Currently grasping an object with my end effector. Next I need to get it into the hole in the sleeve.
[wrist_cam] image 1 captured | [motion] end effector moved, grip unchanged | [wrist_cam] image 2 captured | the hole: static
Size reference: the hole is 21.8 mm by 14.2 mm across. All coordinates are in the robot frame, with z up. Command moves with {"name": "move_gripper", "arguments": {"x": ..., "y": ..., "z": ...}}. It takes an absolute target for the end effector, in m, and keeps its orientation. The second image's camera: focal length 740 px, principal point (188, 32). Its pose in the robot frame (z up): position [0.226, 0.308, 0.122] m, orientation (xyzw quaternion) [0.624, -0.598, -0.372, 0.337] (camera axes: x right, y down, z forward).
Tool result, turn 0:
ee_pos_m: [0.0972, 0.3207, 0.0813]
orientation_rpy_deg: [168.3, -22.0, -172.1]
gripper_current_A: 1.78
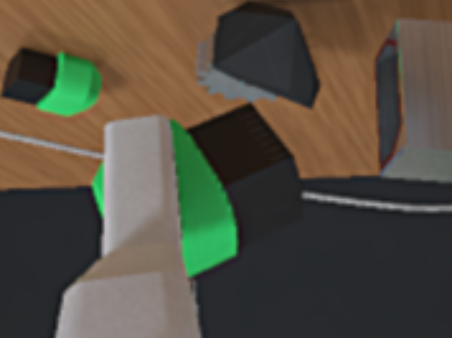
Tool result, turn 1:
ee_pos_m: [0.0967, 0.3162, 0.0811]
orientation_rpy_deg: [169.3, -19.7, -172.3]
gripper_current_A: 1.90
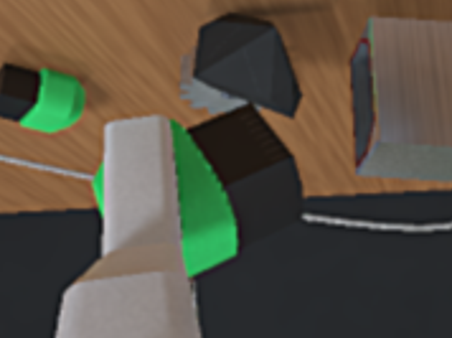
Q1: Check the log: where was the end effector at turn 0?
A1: [0.0972, 0.3207, 0.0813]
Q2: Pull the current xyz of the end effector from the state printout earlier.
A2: [0.0967, 0.3162, 0.0811]
